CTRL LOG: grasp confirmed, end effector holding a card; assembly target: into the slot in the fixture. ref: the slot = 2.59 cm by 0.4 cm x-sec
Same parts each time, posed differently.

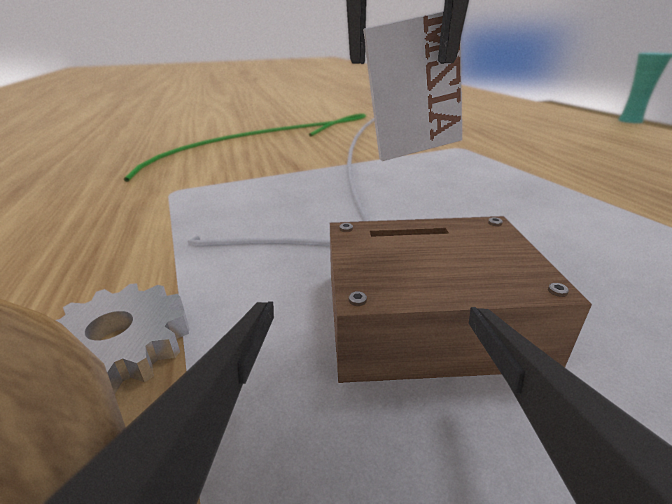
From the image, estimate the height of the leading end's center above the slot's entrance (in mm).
29.0

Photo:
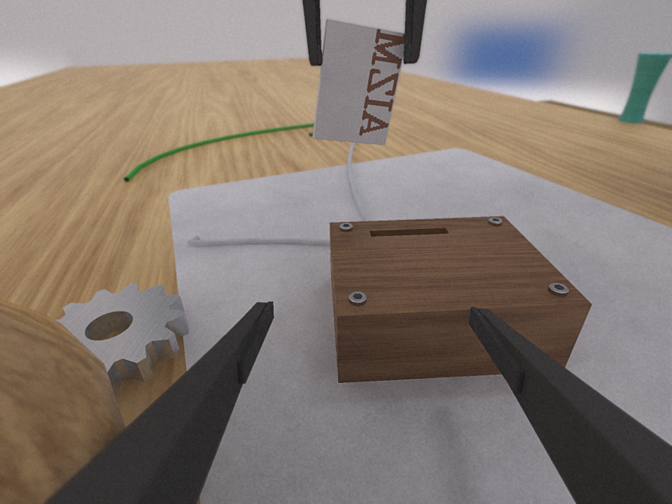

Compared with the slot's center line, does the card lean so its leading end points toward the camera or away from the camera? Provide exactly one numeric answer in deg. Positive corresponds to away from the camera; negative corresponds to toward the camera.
-4

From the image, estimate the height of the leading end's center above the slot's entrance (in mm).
27.3

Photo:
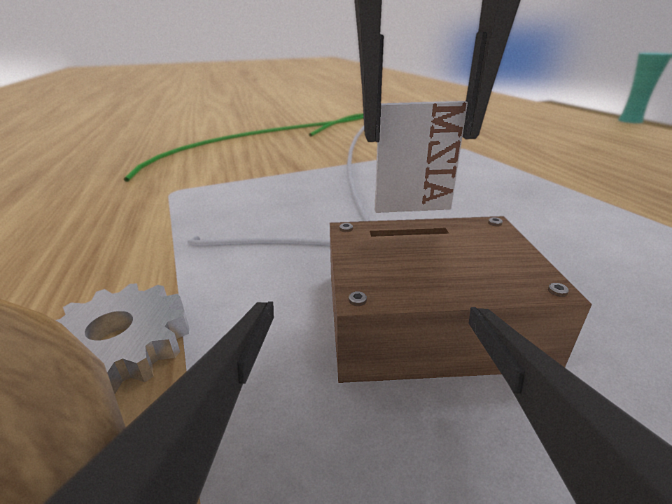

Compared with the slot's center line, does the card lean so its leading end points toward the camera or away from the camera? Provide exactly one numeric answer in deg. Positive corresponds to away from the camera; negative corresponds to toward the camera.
0

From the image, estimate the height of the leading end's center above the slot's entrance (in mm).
8.9
